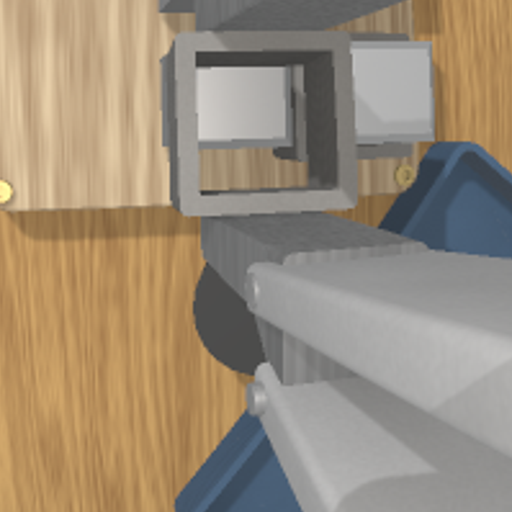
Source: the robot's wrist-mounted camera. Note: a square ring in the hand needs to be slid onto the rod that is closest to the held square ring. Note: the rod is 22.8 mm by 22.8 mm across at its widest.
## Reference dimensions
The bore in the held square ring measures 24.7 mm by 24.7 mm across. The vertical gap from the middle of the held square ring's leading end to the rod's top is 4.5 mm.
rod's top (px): [241, 93]
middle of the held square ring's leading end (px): [246, 127]
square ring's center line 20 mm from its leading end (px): [266, 121]
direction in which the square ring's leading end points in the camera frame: [-0.07, 0.05, 1.00]
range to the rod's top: 15.4 cm
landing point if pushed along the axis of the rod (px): [241, 127]
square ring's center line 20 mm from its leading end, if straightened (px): [274, 127]

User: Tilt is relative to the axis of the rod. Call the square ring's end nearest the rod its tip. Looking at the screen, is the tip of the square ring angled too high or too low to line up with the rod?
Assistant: Too low

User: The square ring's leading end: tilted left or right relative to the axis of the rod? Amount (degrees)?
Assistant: right, 3.8°

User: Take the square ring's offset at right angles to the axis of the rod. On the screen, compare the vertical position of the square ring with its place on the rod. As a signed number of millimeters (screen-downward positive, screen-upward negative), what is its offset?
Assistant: +7 mm

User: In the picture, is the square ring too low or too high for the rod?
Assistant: It's too low in the picture.
